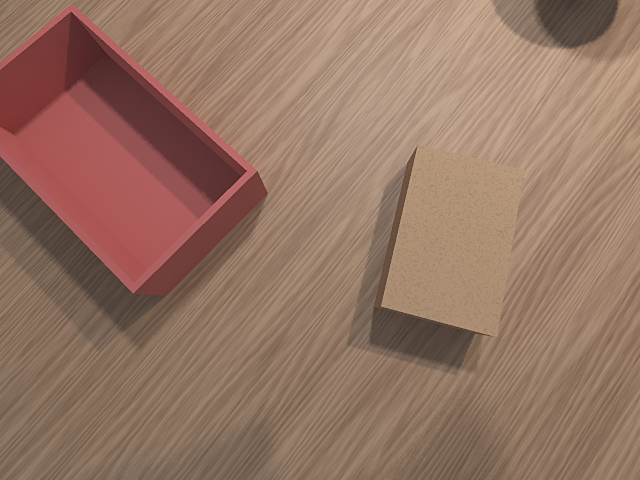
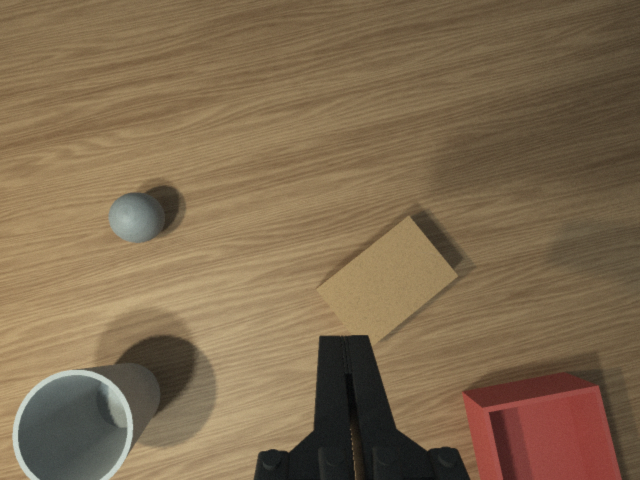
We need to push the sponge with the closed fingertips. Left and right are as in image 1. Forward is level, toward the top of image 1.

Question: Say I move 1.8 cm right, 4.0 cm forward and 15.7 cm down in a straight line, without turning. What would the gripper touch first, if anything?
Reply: Nothing
